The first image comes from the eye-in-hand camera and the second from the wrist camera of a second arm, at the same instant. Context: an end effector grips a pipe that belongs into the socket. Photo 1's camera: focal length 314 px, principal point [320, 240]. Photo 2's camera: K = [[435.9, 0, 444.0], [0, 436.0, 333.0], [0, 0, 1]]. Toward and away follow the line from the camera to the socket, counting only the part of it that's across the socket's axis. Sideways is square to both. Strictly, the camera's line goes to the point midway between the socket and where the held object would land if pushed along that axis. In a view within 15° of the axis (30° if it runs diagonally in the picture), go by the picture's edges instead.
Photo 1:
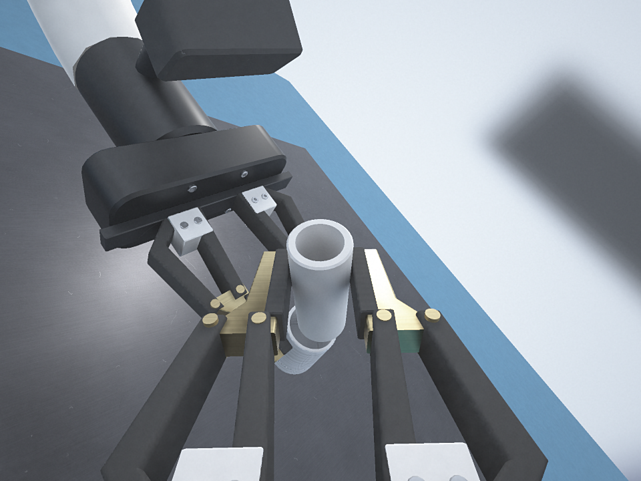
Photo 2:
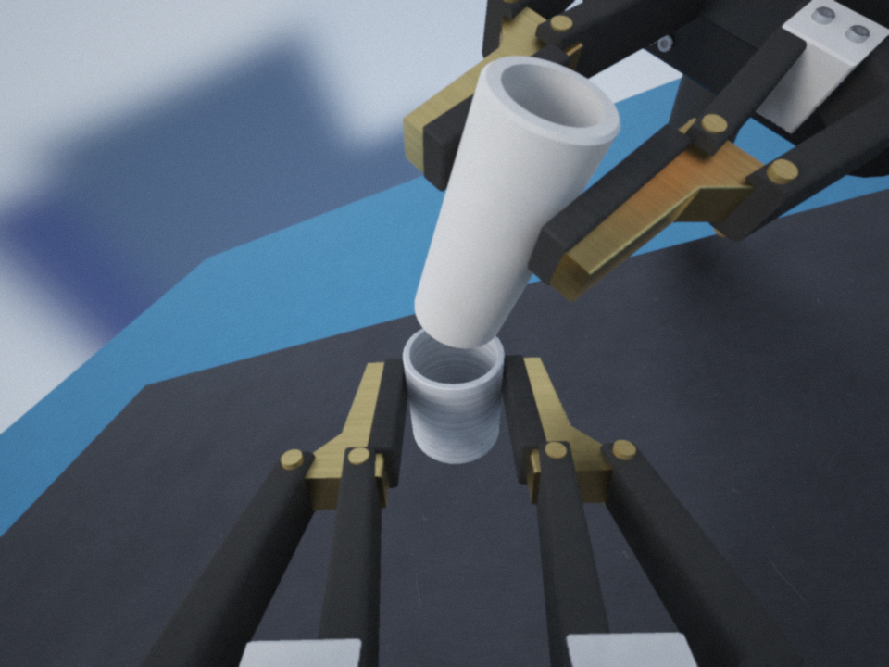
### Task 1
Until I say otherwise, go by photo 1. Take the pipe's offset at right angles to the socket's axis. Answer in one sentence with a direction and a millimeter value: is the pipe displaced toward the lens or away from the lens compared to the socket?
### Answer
It is displaced 2.2 mm toward the lens.

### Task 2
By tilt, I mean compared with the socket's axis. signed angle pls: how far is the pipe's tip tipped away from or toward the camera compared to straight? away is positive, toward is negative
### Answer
+13°

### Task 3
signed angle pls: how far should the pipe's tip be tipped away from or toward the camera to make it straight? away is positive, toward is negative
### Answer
-13°

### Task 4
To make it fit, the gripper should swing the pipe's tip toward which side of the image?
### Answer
Left

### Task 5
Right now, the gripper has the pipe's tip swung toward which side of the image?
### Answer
Right

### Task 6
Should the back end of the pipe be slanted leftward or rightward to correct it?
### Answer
It should be slanted rightward.
